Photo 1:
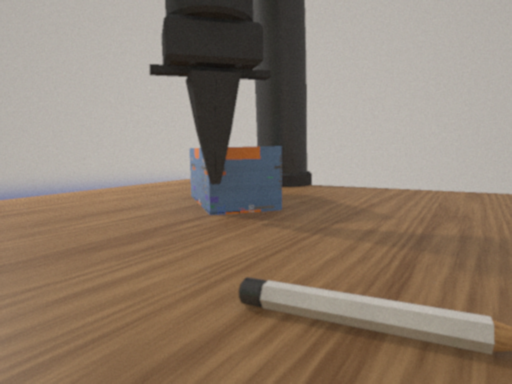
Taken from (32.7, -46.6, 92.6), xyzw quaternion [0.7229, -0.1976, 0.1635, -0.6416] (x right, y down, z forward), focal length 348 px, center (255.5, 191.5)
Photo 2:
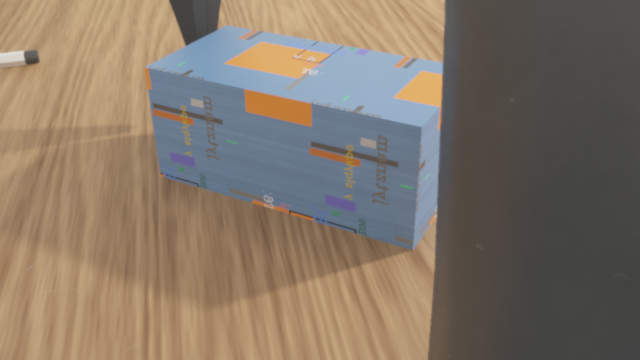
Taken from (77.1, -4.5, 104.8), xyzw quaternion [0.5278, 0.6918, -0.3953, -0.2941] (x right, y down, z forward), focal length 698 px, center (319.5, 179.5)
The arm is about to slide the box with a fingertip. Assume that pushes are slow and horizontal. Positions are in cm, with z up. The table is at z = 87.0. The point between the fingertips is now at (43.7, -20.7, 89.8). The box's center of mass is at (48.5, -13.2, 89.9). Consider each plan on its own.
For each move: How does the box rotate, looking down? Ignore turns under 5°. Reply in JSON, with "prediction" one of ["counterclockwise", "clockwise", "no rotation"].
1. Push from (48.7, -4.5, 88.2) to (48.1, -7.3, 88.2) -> {"prediction": "no rotation"}
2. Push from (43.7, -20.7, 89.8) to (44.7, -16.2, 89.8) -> {"prediction": "clockwise"}
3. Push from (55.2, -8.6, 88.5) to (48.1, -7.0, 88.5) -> {"prediction": "counterclockwise"}
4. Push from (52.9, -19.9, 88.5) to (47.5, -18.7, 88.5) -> {"prediction": "clockwise"}
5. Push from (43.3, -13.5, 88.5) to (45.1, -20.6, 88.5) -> {"prediction": "counterclockwise"}
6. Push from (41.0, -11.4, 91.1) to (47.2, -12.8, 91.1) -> {"prediction": "no rotation"}
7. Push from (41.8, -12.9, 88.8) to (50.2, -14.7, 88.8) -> {"prediction": "counterclockwise"}
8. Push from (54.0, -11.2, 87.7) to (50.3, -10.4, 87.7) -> {"prediction": "counterclockwise"}
